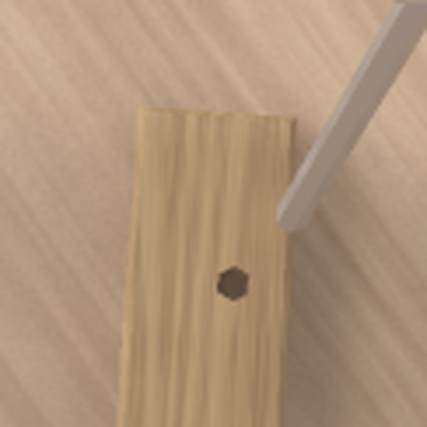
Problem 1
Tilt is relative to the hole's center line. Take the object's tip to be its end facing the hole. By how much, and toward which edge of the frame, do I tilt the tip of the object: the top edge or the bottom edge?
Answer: 12° toward the top edge

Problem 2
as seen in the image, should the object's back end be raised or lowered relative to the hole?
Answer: it should be lowered.

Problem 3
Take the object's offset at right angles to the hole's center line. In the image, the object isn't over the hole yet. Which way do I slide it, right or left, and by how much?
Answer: Left, 3.7 mm

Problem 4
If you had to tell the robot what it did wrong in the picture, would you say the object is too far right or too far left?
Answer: I'd say it's too far right.

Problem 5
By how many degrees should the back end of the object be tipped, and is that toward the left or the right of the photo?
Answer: 9°, toward the left.

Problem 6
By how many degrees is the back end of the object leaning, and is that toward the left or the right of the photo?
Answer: 9°, toward the right.
